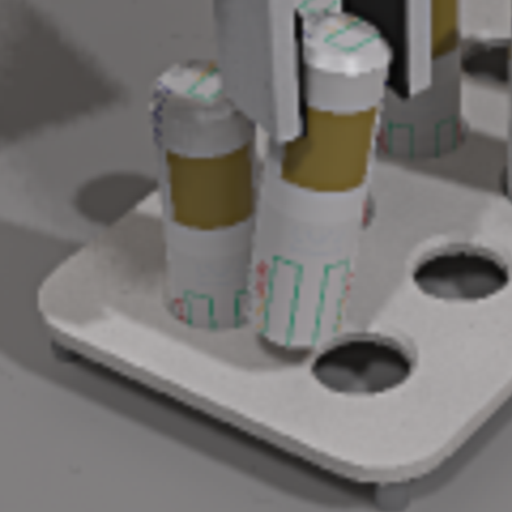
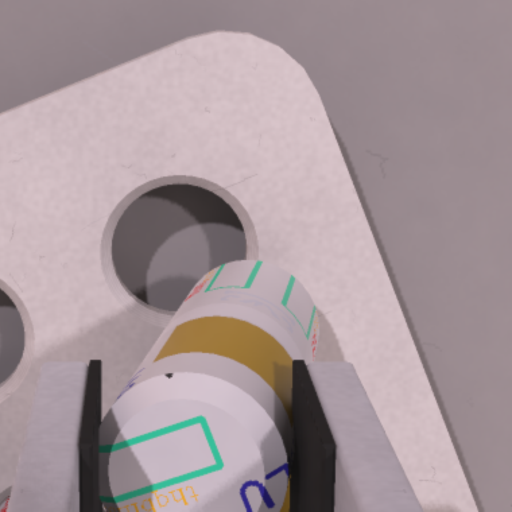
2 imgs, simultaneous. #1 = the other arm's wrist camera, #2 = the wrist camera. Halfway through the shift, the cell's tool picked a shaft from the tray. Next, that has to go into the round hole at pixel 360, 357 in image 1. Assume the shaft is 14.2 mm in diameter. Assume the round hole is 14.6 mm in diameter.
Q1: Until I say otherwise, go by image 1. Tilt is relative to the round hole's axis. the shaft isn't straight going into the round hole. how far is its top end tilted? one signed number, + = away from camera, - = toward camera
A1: +2.9°
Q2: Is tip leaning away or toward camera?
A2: toward
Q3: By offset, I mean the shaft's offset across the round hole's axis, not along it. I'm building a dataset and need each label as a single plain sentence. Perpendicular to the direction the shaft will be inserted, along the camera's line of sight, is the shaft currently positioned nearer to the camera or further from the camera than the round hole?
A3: It is positioned further from the camera.
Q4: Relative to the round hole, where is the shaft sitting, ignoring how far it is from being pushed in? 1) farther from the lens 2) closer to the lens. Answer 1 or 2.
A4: 1
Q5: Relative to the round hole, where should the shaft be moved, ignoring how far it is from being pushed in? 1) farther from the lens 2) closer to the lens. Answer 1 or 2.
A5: 2
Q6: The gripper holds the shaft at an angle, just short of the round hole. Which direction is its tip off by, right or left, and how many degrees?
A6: Left, 10.4 degrees
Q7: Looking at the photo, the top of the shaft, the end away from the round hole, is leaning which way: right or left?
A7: right
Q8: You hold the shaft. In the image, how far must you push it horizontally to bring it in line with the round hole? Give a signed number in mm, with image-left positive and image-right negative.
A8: -9.6 mm
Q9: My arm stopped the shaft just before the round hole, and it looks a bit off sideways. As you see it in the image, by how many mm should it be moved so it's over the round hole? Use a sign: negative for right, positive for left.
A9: -9.6 mm
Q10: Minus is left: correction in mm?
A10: 9.6 mm
